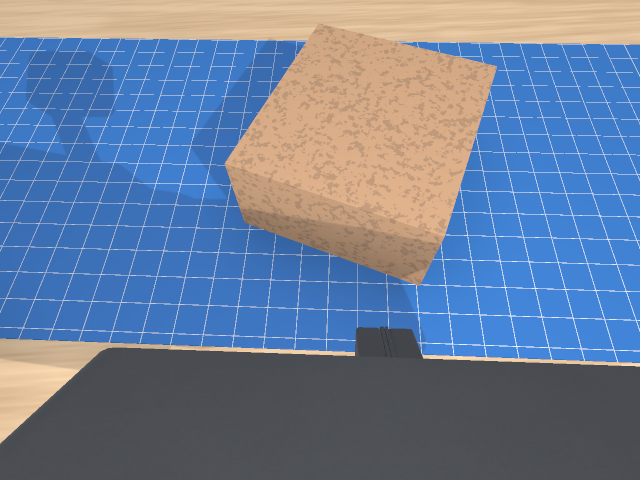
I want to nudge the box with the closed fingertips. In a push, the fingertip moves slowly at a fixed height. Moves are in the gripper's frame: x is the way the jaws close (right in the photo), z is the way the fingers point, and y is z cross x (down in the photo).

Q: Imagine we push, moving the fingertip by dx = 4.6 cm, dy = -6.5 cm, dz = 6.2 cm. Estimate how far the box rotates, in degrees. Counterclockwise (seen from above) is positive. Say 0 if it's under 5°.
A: 34

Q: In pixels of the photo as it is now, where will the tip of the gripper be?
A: (473, 155)

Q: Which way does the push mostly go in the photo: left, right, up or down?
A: up

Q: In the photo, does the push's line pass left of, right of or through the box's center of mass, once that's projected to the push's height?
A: Right of it
